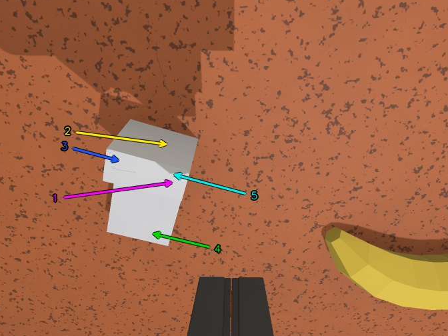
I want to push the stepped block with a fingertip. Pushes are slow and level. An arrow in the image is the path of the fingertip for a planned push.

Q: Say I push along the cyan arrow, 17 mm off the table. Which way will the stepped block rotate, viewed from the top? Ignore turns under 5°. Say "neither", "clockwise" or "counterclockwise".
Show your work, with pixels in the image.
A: The push goes from (244, 193) to (175, 174).
In the image, it goes mostly left.
The center of mass is at (150, 181). Projected to the push's height, it's at (149, 185).
The push's line passes above the center of mass.
Pushing left, above the center of mass, turns it counterclockwise.
Answer: counterclockwise
